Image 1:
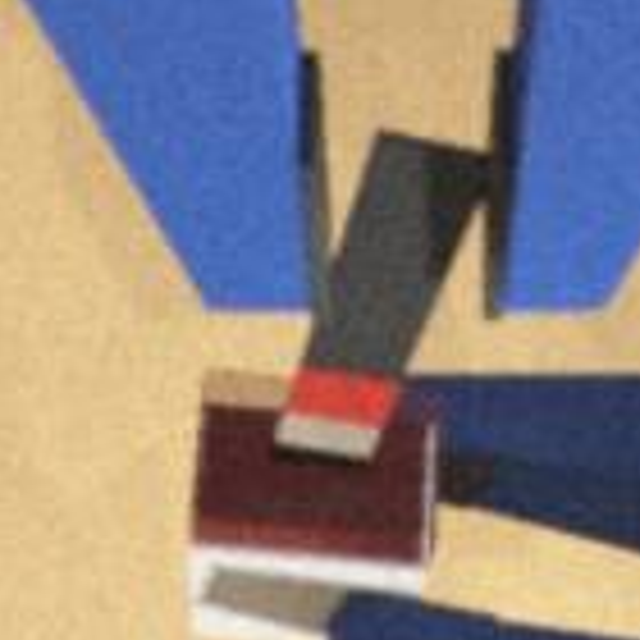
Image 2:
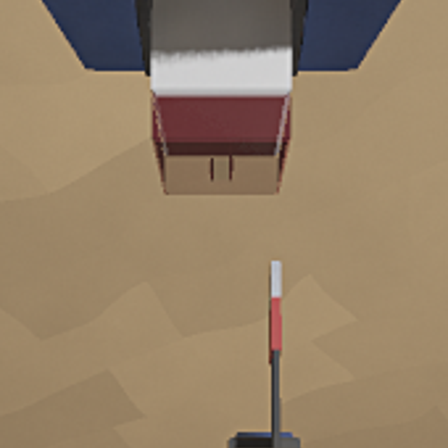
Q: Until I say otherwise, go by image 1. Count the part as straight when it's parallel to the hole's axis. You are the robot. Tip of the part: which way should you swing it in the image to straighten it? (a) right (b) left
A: a
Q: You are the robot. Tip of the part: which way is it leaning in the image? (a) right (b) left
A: b
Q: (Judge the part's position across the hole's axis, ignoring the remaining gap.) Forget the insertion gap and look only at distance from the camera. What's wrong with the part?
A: Too close to the camera.
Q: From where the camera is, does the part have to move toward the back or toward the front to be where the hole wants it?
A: back
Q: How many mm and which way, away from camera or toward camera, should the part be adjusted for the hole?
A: 6 mm away from the camera.
